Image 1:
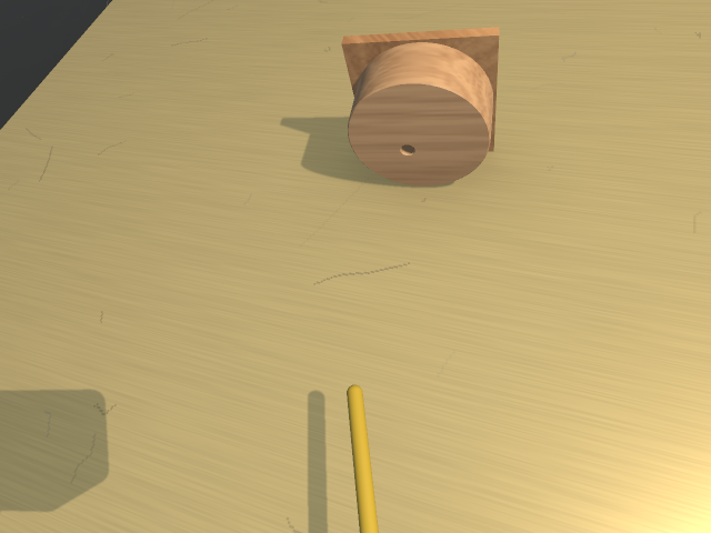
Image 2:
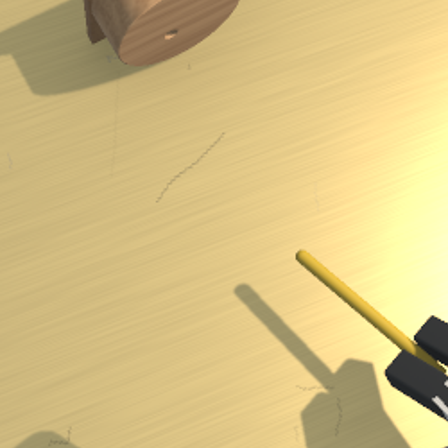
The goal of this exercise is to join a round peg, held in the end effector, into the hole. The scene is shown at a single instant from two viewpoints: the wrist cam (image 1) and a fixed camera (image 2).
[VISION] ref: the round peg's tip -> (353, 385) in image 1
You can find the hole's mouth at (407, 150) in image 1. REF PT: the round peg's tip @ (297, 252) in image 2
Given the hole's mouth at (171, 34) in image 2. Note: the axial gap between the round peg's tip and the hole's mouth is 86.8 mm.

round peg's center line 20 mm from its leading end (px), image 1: (361, 460)
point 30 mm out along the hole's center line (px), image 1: (395, 218)
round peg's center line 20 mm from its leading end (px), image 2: (346, 294)
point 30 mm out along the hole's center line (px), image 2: (214, 104)
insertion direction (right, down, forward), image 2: [-0.49, -0.80, 0.34]
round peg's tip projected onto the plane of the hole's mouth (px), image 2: (163, 36)
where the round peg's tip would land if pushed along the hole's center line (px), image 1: (398, 148)
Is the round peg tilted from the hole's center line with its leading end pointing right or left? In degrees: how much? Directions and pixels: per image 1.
15° left
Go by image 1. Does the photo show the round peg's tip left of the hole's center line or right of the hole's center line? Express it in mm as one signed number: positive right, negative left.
-3
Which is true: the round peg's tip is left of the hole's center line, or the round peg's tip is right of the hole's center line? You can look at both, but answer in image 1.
left
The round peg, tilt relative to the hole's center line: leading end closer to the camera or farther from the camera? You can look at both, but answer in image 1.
farther
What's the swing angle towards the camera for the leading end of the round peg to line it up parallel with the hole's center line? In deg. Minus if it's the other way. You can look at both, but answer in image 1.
9
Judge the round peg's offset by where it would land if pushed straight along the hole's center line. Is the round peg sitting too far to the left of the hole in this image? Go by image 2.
Yes
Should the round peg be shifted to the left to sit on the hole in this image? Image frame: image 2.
No
